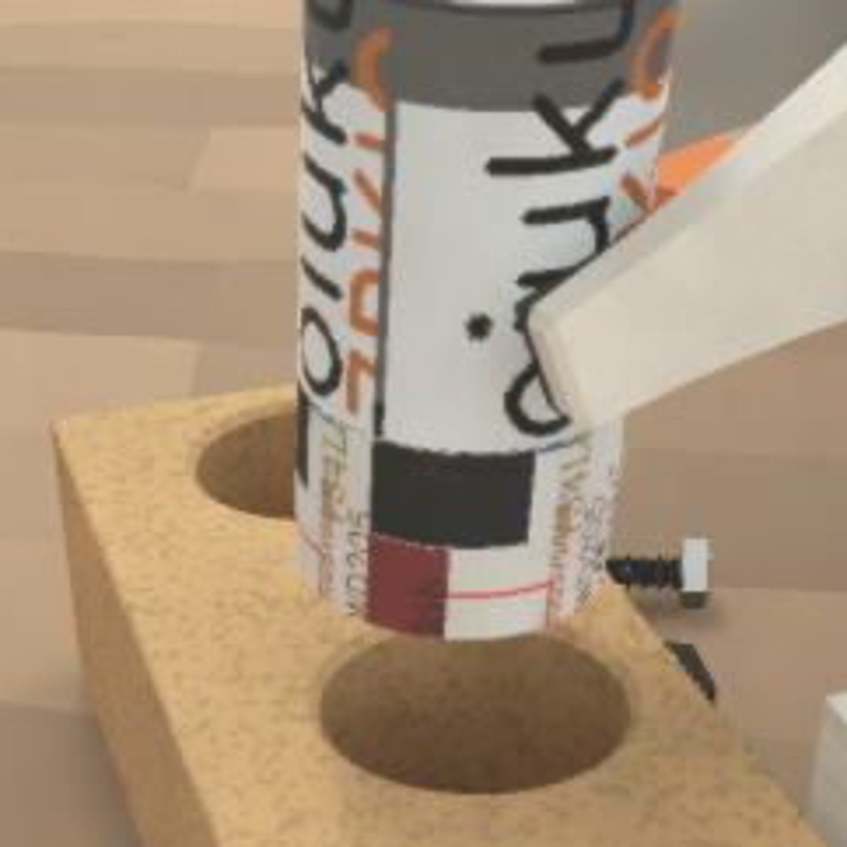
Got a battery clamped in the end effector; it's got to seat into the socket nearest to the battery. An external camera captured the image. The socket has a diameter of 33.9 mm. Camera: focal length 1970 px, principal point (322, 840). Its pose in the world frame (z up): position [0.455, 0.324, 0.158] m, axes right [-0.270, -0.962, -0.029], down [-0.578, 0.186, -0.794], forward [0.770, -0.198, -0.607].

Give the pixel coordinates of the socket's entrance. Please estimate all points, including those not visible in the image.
(473, 696)
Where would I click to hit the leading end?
(449, 555)
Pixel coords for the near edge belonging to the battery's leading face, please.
(447, 642)
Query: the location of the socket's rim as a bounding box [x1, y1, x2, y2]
[319, 615, 630, 786]
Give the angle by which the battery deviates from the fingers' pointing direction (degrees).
67 deg
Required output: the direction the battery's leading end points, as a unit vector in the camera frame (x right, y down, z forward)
[-0.02, 0.77, 0.64]
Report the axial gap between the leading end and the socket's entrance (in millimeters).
14.5 mm
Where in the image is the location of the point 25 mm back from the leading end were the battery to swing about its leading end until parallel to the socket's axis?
(452, 332)
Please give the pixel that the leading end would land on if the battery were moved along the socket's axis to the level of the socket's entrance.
(448, 670)
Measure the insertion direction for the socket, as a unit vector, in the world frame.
[0.00, 0.00, -1.00]
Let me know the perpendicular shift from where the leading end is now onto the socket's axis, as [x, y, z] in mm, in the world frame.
[-5.7, -1.0, 0.0]
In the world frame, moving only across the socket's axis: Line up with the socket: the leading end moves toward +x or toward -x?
-x
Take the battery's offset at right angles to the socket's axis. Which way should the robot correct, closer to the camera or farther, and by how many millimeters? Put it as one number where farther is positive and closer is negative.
-5.1 mm
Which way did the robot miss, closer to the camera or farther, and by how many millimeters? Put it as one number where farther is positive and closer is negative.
+5.1 mm
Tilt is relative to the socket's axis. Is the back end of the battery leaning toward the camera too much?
Yes
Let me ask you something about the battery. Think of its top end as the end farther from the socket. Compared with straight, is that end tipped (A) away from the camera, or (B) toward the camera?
B
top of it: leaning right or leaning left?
right
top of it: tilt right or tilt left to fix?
left
